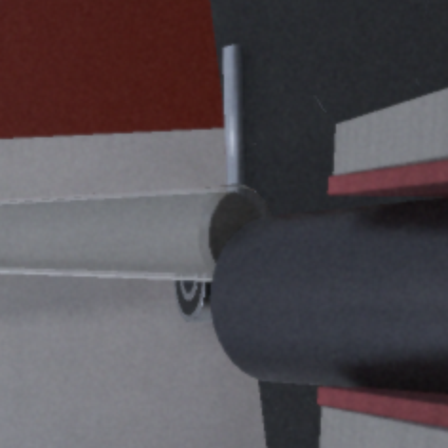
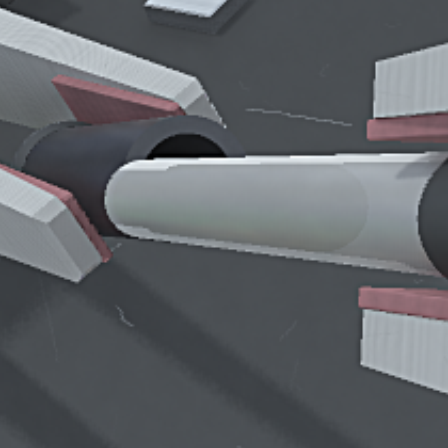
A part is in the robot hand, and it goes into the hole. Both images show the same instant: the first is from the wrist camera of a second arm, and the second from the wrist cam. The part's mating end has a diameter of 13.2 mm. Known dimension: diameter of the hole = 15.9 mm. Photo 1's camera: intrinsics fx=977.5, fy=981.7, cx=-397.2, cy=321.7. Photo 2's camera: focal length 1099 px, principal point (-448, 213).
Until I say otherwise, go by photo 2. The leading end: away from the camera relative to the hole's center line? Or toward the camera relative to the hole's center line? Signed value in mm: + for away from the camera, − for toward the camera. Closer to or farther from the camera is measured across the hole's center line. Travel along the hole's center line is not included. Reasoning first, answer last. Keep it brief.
Photo 2: leading end at (142, 198), hole at (186, 179)
Photo 1: leading end at (241, 233), hole at (274, 298)
Let g be the gap along the axis, d the offset away from photo 2's camera, and s the offset downward in photo 2
s ≈ 3.3 mm
In photo 2 it looks -6.5 mm out along the axis: 0.5 g + 0.86 d - 0.01 s = -6.5
In photo 1 it looks 3.7 mm out along the axis: 0.78 g - 0.4 d - 0.49 s = 3.7
Solving: g = 2.3 mm, d = -8.8 mm
Answer: -8.8
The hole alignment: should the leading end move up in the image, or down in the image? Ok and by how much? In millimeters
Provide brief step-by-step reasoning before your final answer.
Leading end at (142, 198), hole at (186, 179)
Gap along the axis ≈ 2.3 mm
Pushed straight in, it lands at (135, 198)
Its miss has a component of 19.5 px down in the image
Scale that way ≈ 5.81 px/mm
Offset = 19.5 / 5.81 = 3.4 mm
Answer: Up, 3.4 mm
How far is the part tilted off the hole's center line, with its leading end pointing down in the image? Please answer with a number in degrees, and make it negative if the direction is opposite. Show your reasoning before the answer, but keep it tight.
Leading end at (142, 198)
50 mm back along its center line: (327, 208)
If it were straight, that would be at (359, 202)
The difference has a component of 5.8 px down in the image
At about 8.02 px/mm, that's 5.8 / 8.02 = 0.7 mm
Its back end leans asin(0.7 / 50) = 1° that way, so its leading end points up in the image
Answer: -1
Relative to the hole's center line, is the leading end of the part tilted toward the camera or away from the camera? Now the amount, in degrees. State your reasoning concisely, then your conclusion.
Leading end at (142, 198)
50 mm back along its center line: (327, 208)
If it were straight, that would be at (359, 202)
The difference has a component of 30.7 px toward the camera
At about 8.0 px/mm, that's 30.7 / 8.0 = 3.8 mm
Its back end leans asin(3.8 / 50) = 4° that way, so its leading end points away from the camera
Answer: Away, 4 degrees
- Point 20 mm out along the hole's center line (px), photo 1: (151, 301)
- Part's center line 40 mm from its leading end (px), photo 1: (25, 235)
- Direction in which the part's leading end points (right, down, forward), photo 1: [0.32, 0.07, -0.94]
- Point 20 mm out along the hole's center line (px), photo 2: (262, 178)
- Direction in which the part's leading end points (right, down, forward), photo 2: [0.07, -0.04, 1.00]
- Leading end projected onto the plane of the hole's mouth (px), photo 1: (256, 231)
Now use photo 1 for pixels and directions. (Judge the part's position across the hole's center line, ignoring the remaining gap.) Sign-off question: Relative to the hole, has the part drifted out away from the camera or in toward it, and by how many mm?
In toward the camera, 2.7 mm
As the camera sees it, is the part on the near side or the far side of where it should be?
the near side
